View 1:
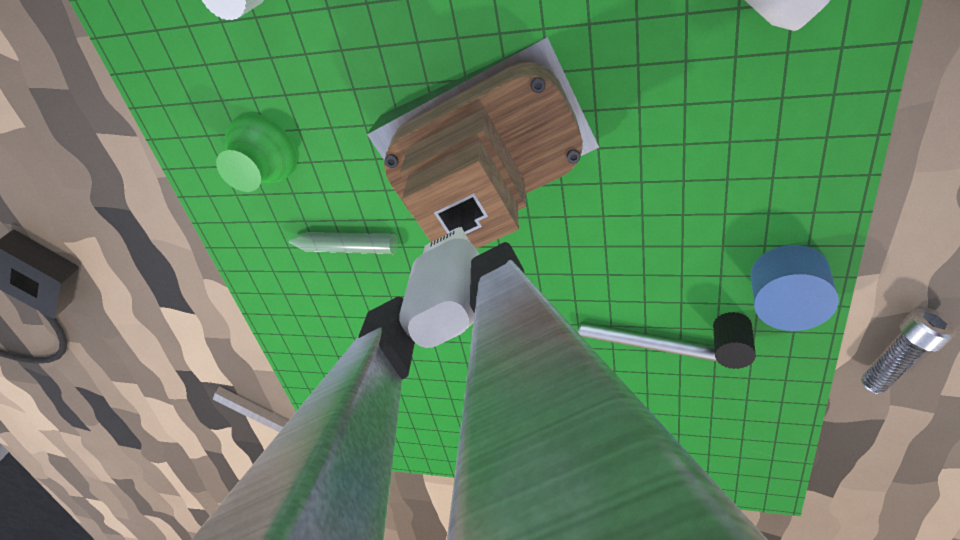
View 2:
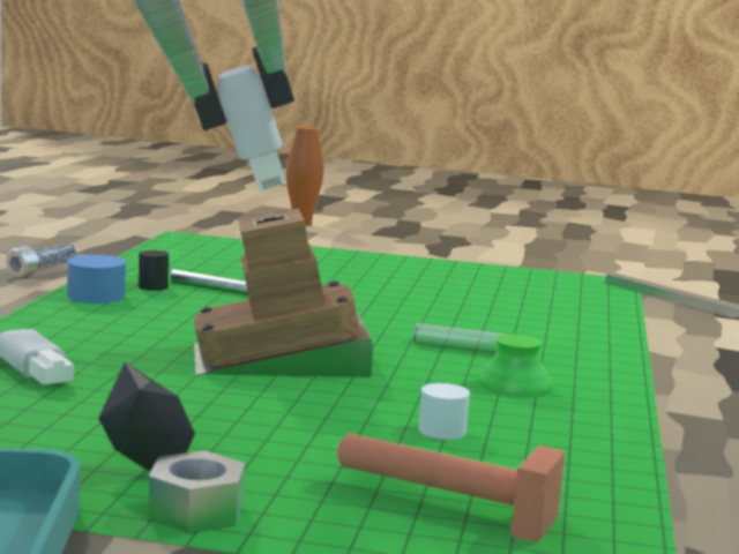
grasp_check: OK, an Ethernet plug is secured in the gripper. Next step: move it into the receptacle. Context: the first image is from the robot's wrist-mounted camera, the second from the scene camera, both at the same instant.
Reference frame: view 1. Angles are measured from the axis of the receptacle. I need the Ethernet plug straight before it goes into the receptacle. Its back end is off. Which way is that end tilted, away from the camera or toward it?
Toward the camera.

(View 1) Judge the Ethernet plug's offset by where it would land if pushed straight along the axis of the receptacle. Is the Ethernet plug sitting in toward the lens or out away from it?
out

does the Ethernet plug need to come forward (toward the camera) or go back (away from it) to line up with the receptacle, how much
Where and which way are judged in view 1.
forward, 2.7 mm

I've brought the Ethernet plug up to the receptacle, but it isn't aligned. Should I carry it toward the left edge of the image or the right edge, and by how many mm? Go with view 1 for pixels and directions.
The right edge, 2.3 mm
